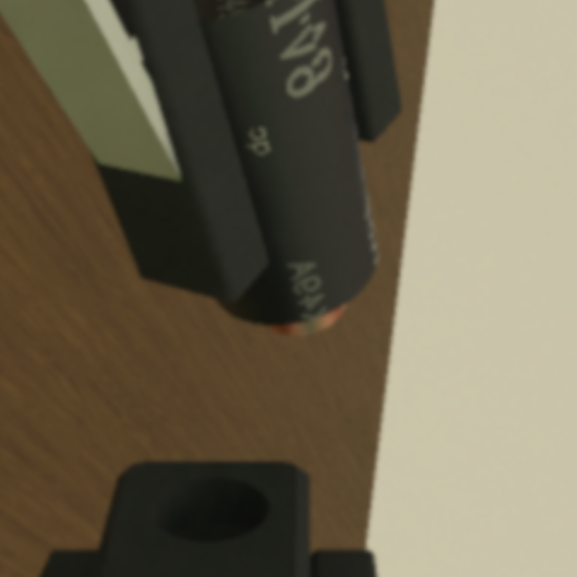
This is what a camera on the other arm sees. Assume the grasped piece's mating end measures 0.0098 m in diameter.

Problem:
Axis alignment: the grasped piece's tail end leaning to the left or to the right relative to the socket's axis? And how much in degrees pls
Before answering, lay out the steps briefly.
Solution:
Tip at (304, 306)
30 mm back along its center line: (236, 58)
If it were straight, that would be at (303, 18)
The difference has a component of 69.1 px to the left
At about 10.7 px/mm, that's 69.1 / 10.7 = 6.5 mm
Its tail end leans asin(6.5 / 30) = 13° that way, so its tip points to the right
Answer: Left, 13 degrees
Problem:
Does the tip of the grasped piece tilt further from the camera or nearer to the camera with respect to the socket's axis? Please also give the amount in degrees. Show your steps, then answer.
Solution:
If it were straight, the grasped piece would be seen about 67° from end-on
It's seen about 50° from end-on
Its tail end leans 67 - 50 = 17° nearer to the camera, so its tip points further from the camera
Answer: Further, 17 degrees
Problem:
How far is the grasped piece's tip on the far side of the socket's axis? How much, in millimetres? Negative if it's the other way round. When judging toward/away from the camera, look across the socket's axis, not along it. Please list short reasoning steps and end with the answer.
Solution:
Tip at (304, 306), socket at (211, 508)
Gap along the axis ≈ 10.3 mm
Pushed straight in, it lands at (304, 390)
Its miss has a component of 114.9 px further from the camera
Scale that way ≈ 4.8 px/mm
Offset = 114.9 / 4.8 = 23.9 mm
Answer: +23.9
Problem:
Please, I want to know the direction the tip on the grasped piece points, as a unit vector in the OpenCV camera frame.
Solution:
[0.20, 0.66, 0.72]
